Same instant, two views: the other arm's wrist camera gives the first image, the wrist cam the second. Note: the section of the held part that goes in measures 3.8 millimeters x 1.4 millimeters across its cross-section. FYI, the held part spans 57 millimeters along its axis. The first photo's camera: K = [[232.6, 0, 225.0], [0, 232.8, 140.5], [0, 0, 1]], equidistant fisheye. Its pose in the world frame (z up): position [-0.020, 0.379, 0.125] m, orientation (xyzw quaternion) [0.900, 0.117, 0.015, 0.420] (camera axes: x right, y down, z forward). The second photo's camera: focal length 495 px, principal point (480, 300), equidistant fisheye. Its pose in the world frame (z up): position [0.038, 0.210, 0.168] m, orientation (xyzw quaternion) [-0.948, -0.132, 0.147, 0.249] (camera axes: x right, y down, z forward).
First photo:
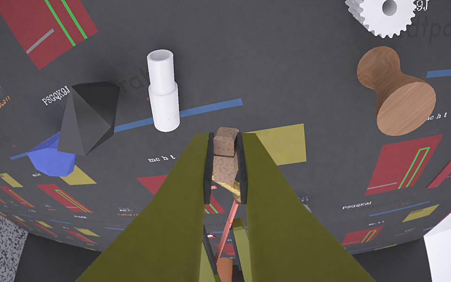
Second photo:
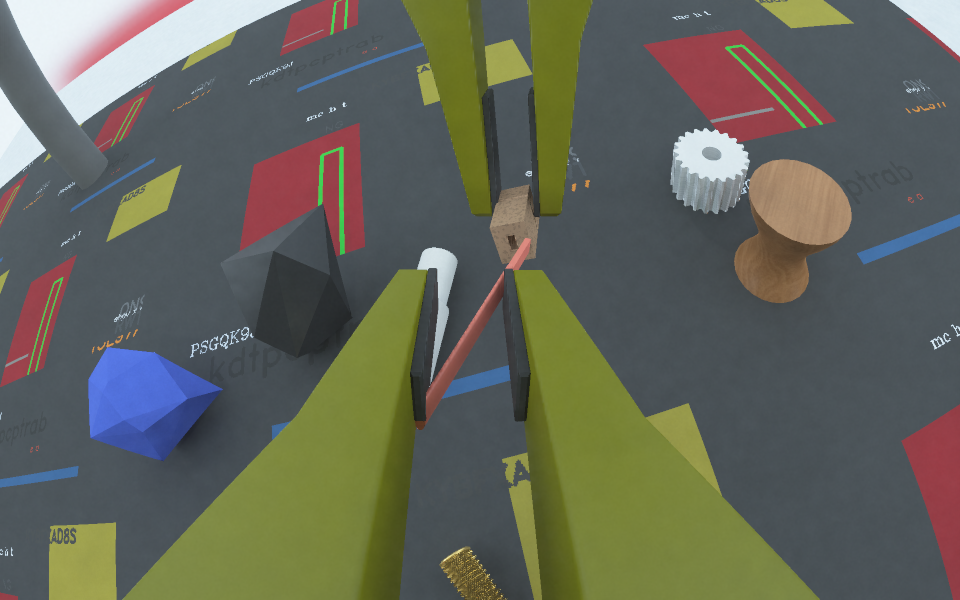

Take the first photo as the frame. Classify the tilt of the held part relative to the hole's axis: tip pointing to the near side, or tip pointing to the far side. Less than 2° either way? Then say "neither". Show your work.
Tip at (236, 201)
50 mm back along its center line: (216, 257)
If it were straight, that would be at (234, 256)
The difference has a component of 2.9 px to the near side
At about 1.25 px/mm, that's 2.9 / 1.25 = 2.3 mm
Its rear end leans asin(2.3 / 50) = 3° that way, so its tip points to the far side
Answer: Far side

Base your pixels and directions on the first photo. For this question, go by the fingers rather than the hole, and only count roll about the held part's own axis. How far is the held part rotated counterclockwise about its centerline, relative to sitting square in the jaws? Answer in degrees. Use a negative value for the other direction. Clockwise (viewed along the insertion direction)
-4

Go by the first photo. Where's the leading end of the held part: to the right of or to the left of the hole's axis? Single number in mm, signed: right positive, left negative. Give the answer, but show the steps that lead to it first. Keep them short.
Tip at (236, 201), hole at (226, 175)
Gap along the axis ≈ 11.6 mm
Pushed straight in, it lands at (236, 183)
Its miss has a component of 10.8 px right
Scale that way ≈ 2.07 px/mm
Offset = 10.8 / 2.07 = 5.2 mm
Answer: 5.2

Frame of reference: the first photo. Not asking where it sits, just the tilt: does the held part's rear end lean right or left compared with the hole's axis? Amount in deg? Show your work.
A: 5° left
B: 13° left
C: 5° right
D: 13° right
Tip at (236, 201)
50 mm back along its center line: (216, 257)
If it were straight, that would be at (234, 256)
The difference has a component of 17.4 px left
At about 1.56 px/mm, that's 17.4 / 1.56 = 11.2 mm
Its rear end leans asin(11.2 / 50) = 13° that way, so its tip points right
Answer: B

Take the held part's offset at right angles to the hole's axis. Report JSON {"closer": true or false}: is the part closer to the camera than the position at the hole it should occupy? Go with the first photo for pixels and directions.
{"closer": true}

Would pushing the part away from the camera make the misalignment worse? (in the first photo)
No

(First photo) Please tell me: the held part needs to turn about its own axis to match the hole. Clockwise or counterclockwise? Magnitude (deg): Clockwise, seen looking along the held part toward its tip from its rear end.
Counterclockwise, 22°
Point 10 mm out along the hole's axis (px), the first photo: (226, 190)
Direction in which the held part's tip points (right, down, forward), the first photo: [0.22, -0.88, -0.43]
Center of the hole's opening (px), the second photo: (512, 243)
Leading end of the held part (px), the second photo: (527, 244)
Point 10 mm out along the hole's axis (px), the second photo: (508, 263)
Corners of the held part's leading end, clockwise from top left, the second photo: (525, 237), (531, 238), (529, 252), (523, 250)
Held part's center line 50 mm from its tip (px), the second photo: (437, 390)
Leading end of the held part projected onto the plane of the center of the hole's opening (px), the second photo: (530, 221)

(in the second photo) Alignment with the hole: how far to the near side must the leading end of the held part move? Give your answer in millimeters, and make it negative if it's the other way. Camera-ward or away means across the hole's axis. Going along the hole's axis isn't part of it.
-7.5

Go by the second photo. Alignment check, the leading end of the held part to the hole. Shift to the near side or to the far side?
Far side
